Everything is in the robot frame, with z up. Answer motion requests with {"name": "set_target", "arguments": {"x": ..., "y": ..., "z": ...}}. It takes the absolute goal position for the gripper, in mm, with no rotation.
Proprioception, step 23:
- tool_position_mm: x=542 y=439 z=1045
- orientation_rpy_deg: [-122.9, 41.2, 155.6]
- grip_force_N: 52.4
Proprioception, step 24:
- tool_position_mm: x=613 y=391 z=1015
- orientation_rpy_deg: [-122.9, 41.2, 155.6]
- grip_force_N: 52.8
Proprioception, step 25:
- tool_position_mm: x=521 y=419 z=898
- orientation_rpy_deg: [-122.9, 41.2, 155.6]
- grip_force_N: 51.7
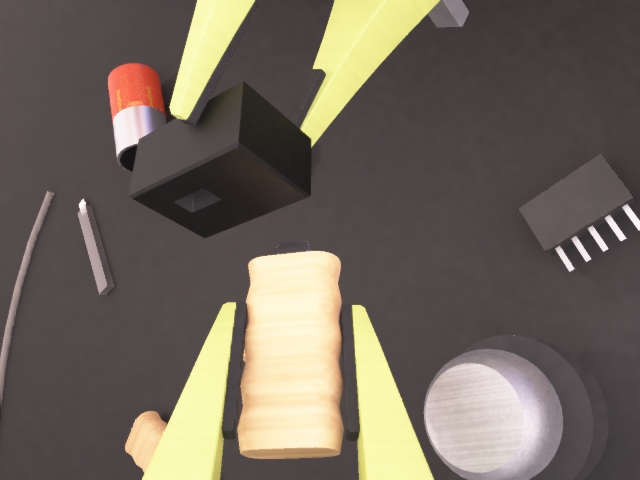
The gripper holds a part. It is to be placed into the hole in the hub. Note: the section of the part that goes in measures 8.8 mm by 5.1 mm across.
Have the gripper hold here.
{"name": "set_target", "arguments": {"x": 521, "y": 419, "z": 898}}
